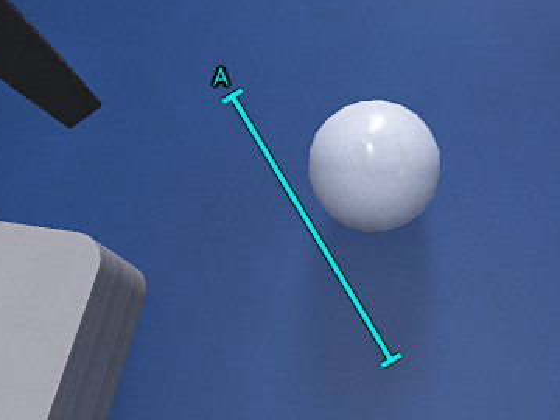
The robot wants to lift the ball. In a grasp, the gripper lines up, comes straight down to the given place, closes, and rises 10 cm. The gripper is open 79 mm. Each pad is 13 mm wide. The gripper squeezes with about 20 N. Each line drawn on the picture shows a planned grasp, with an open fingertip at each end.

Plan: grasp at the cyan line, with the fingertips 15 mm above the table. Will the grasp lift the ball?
No.
